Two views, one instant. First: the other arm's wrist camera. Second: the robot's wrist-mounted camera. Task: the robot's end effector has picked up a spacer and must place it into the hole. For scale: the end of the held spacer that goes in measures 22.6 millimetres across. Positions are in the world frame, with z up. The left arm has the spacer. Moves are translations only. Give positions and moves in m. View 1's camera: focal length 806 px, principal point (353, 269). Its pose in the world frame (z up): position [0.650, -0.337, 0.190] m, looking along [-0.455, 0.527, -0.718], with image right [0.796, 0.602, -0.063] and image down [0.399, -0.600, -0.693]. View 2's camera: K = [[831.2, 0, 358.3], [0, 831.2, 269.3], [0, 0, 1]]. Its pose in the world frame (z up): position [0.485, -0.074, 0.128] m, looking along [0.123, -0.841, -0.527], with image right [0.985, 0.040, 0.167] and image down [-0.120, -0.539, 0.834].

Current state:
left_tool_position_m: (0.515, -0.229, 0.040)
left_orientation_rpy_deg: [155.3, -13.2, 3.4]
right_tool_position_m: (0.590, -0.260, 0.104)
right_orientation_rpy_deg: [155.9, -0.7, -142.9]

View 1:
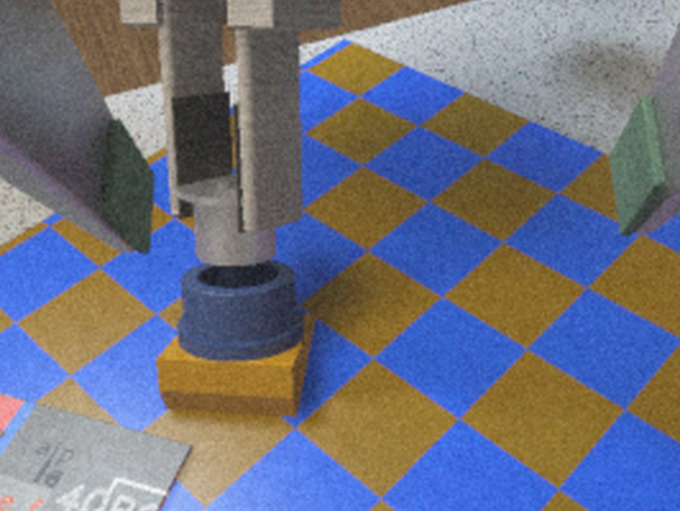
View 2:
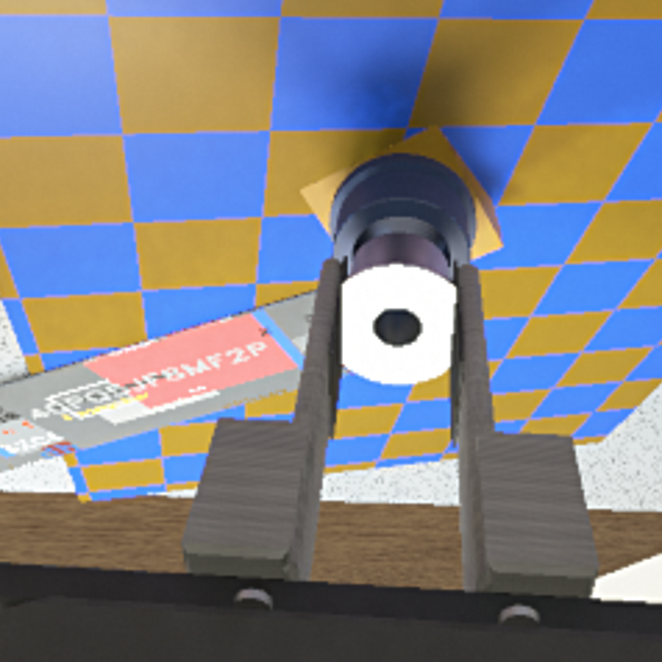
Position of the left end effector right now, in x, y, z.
(0.515, -0.229, 0.040)
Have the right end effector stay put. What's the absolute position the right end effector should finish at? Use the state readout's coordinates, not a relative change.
(0.590, -0.260, 0.104)
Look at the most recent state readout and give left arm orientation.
[155.3, -13.2, 3.4]
